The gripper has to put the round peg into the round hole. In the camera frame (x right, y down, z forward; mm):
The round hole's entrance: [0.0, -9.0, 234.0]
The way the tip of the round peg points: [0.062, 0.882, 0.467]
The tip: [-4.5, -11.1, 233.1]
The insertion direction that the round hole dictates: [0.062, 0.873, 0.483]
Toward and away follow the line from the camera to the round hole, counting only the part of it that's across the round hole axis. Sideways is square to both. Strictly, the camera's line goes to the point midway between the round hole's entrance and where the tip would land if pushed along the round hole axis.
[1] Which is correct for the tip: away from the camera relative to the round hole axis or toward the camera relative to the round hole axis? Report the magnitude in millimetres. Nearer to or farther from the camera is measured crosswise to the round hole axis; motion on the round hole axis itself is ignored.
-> 0 mm
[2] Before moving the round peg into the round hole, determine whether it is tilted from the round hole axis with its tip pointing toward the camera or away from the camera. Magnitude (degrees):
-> toward, 1°
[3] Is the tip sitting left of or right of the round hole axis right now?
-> left
